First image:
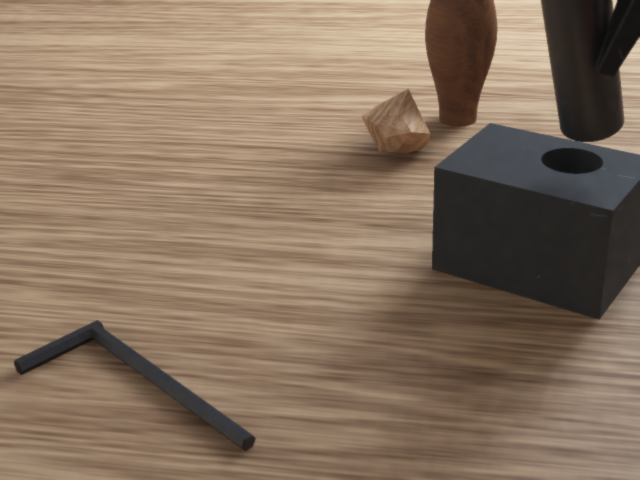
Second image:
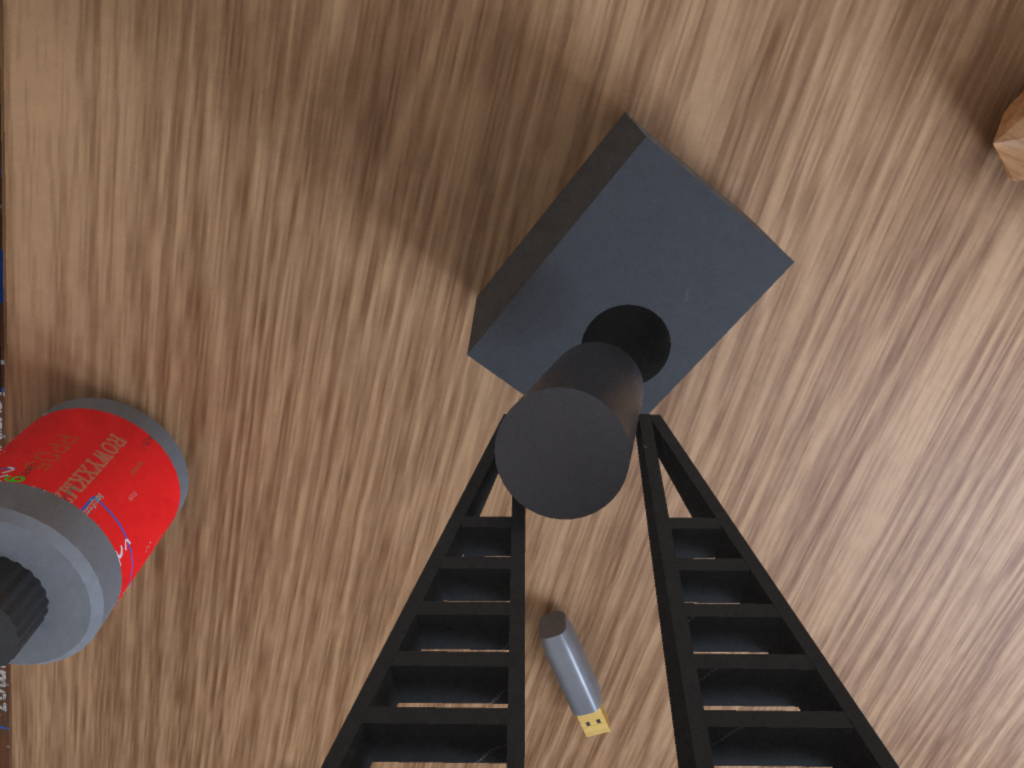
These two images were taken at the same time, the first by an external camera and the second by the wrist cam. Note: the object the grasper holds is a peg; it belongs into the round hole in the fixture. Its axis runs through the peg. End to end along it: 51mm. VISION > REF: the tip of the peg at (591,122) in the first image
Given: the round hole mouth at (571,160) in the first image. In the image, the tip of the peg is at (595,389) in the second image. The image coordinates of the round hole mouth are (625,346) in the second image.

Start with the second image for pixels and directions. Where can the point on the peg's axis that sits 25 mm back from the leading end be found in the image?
(581,415)
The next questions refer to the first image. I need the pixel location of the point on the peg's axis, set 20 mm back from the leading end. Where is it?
(585,67)
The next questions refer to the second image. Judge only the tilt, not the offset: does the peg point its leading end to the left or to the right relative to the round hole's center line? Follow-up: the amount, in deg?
6 degrees right
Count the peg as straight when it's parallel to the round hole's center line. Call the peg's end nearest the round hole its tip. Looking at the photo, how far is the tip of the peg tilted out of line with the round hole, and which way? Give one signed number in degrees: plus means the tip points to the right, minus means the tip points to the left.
6°
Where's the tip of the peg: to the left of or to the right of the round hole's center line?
left
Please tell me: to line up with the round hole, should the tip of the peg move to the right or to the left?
right
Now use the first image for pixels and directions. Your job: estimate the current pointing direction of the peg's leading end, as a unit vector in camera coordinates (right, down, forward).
[0.27, 0.72, 0.64]
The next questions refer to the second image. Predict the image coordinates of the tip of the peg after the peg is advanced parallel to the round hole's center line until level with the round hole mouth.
(589,357)
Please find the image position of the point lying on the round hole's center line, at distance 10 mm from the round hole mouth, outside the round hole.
(631,365)
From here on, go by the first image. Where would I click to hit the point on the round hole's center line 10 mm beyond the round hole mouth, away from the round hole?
(574,131)
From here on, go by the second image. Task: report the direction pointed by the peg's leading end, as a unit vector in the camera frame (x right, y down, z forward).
[0.19, -0.17, 0.97]
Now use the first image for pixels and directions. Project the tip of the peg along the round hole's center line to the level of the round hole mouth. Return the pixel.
(586,170)
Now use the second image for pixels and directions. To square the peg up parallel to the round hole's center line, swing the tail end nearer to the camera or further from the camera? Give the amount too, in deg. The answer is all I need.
17 degrees further
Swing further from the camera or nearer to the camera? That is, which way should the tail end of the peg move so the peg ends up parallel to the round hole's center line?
further
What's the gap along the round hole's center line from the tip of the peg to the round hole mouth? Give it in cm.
1.62 cm
